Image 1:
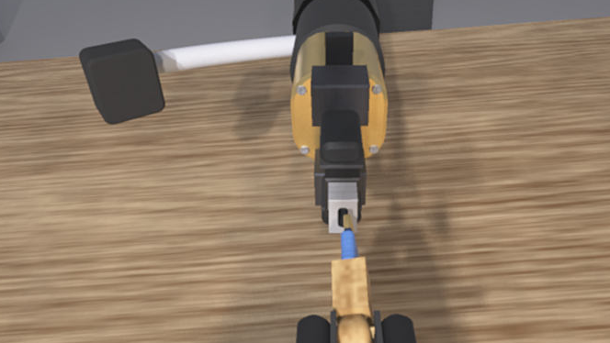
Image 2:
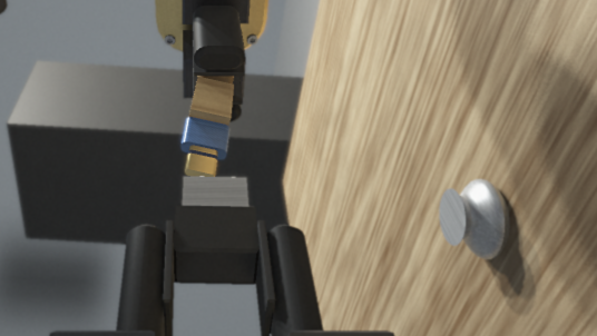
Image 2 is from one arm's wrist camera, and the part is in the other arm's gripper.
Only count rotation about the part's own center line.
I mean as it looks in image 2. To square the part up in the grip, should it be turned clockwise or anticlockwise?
Anticlockwise

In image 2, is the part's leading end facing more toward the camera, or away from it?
Toward
